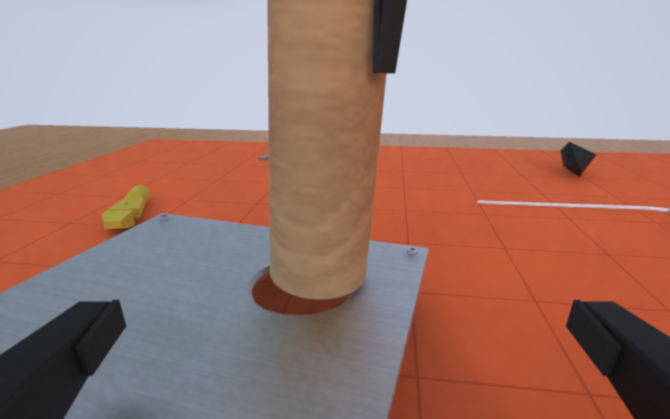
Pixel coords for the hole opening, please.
(301, 283)
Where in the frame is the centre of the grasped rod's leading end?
(318, 270)
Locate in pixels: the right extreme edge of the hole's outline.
(351, 281)
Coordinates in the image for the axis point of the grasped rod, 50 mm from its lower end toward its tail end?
(325, 120)
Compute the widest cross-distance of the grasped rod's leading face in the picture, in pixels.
96 px
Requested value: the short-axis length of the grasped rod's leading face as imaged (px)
52 px
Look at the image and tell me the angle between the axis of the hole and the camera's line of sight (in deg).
60 degrees
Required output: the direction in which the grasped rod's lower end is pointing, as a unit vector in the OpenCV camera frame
[-0.06, 0.91, 0.41]
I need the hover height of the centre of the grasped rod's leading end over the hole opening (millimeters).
2.5 mm
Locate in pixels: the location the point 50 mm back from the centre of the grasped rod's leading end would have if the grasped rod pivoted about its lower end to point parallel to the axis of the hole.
(316, 117)
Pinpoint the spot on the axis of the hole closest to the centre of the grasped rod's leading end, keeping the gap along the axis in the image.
(301, 276)
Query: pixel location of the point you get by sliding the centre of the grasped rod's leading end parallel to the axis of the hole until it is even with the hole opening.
(318, 276)
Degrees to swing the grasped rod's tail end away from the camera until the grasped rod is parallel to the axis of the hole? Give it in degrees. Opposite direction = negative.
+4
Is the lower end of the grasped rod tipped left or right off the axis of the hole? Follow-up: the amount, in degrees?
Left, 3 degrees
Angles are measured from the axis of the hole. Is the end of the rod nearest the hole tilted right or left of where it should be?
left
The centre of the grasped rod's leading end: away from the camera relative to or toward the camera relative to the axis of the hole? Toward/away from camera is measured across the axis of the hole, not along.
Away
